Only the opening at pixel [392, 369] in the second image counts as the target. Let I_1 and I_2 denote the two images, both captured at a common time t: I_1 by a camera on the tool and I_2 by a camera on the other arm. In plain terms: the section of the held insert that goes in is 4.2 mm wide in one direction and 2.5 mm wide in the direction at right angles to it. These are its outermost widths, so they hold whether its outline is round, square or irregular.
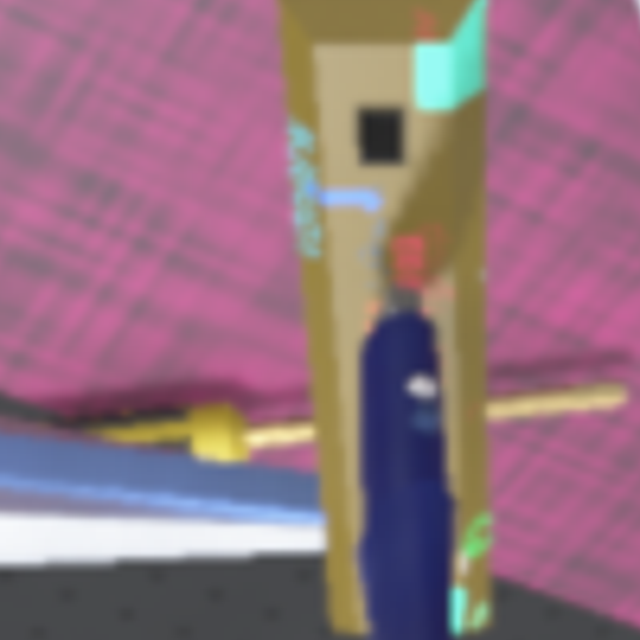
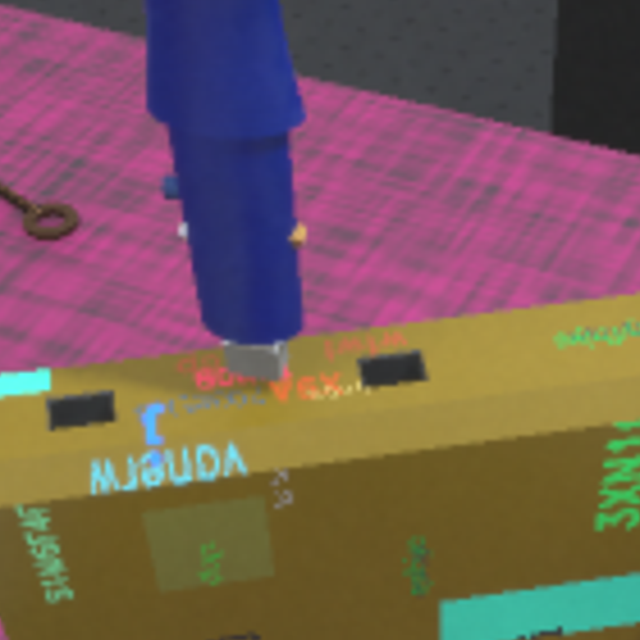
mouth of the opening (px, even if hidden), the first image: (394, 394)
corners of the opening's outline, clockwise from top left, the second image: (358, 359), (419, 351), (425, 379), (364, 387)
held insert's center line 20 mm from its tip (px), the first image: (405, 502)
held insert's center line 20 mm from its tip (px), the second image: (230, 148)
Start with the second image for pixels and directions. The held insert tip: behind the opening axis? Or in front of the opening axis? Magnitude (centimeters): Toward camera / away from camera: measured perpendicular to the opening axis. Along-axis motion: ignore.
in front, 0.03 cm
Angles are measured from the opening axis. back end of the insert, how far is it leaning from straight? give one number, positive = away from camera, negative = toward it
+1.8°
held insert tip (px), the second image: (258, 367)
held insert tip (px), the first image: (396, 305)
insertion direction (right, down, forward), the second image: [0.01, 0.60, 0.80]
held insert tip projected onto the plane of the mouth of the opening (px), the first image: (396, 291)
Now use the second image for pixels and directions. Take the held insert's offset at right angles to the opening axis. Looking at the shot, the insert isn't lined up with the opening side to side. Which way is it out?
Left
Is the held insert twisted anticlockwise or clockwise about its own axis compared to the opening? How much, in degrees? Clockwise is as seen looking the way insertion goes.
Hard to tell from this view: somewhere between 37.0 deg clockwise and 9.0 deg clockwise. A closer look or another angle would help.
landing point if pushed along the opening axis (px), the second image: (260, 381)
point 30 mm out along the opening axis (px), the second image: (380, 30)
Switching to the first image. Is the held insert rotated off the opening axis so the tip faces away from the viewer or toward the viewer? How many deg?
away, 0.1 deg
